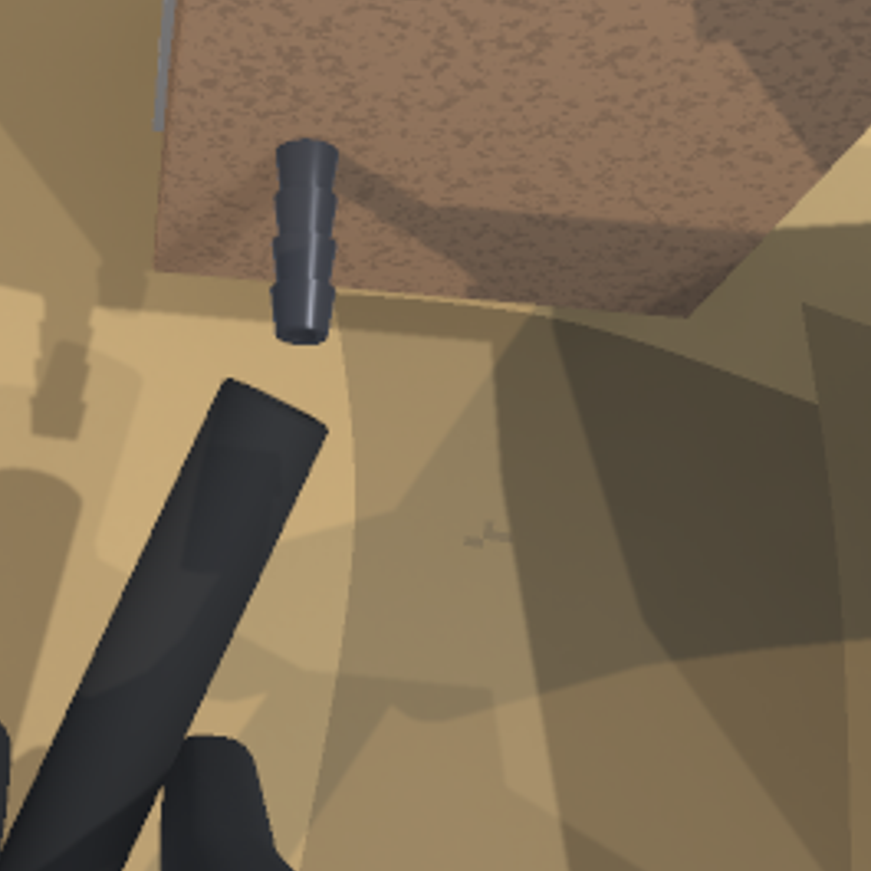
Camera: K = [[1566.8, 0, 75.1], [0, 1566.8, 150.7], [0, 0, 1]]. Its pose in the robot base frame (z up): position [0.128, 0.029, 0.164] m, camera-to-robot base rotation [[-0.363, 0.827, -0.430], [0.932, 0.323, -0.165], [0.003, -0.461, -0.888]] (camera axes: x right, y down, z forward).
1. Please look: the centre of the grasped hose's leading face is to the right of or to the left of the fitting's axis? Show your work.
Leading end at (277, 401), fitting at (301, 336)
Gap along the axis ≈ 4.3 mm
Pushed straight on, it lands at (279, 336)
Its miss has a component of 21.5 px left
Scale that way ≈ 16.08 px/mm
Offset = 21.5 / 16.08 = 1.3 mm
Answer: Left
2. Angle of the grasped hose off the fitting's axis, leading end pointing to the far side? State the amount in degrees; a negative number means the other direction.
-22
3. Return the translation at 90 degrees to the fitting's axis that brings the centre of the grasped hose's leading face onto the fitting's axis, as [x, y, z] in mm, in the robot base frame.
[-0.4, 1.3, 0.3]
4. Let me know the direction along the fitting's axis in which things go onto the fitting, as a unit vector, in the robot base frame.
[-0.96, -0.27, 0.00]
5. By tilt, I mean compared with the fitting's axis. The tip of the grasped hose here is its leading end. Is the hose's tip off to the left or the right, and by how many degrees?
The right, 23°
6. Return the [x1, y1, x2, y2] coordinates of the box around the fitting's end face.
[275, 326, 327, 345]
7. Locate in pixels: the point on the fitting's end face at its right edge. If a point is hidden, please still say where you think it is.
(327, 337)
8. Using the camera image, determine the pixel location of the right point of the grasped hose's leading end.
(330, 427)
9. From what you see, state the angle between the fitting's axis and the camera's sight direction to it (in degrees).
69
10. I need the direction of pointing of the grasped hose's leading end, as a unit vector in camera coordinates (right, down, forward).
[0.43, -0.90, 0.03]
